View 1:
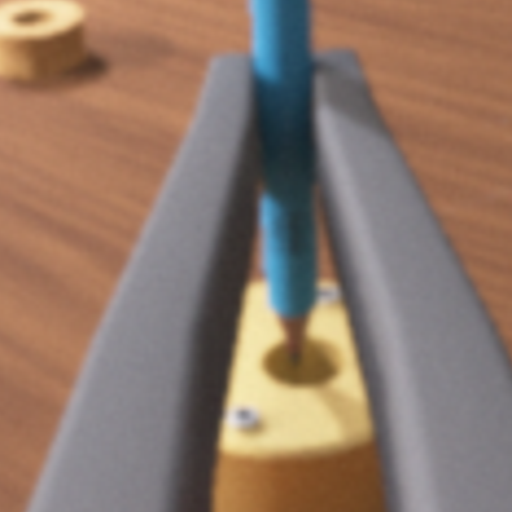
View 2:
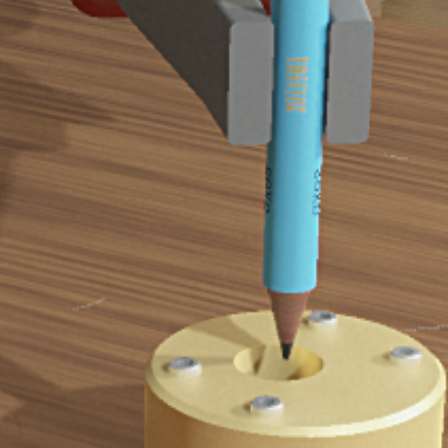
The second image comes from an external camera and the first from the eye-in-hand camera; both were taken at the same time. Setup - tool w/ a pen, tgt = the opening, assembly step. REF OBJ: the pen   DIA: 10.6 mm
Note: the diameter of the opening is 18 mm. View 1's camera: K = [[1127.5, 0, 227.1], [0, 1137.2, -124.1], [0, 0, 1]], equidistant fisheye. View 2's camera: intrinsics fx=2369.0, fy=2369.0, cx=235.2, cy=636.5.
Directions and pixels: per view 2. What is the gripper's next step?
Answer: It's lined up and straight, so slide it straight in.
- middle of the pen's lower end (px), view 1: (295, 364)
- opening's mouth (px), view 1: (303, 361)
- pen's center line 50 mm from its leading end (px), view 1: (288, 153)
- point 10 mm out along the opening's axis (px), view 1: (302, 323)
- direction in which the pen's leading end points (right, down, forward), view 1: [0.06, 0.97, 0.24]
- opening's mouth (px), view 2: (279, 362)
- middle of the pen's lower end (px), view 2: (285, 359)
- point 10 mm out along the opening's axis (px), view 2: (280, 315)
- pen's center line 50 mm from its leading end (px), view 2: (295, 114)
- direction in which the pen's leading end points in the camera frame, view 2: [-0.03, 0.86, 0.50]
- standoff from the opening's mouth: 0.2 mm
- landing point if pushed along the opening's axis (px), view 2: (285, 359)
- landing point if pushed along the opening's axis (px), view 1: (296, 365)
